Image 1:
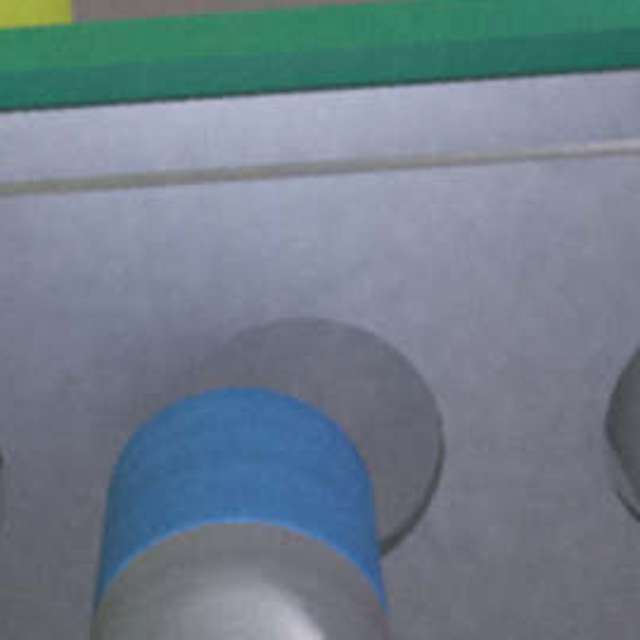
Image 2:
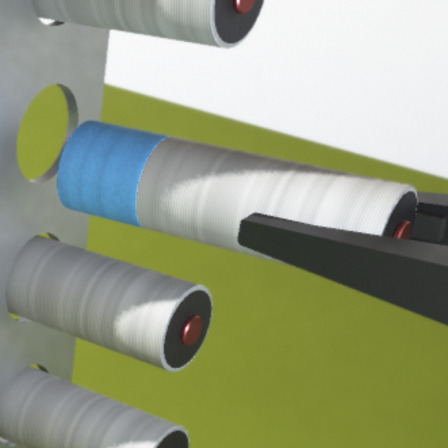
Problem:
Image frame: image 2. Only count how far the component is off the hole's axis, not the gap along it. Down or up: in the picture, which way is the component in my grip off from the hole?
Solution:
down
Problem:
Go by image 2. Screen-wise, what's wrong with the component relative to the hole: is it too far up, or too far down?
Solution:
It's too far down on the screen.
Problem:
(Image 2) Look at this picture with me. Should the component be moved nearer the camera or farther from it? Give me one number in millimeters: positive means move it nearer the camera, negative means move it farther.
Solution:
+1.5 mm
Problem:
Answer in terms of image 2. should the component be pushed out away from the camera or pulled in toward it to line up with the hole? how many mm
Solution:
pulled in toward the camera, 1.5 mm
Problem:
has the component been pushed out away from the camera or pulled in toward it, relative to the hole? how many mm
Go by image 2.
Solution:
pushed out away from the camera, 1.5 mm
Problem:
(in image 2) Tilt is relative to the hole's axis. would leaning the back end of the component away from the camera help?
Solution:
no
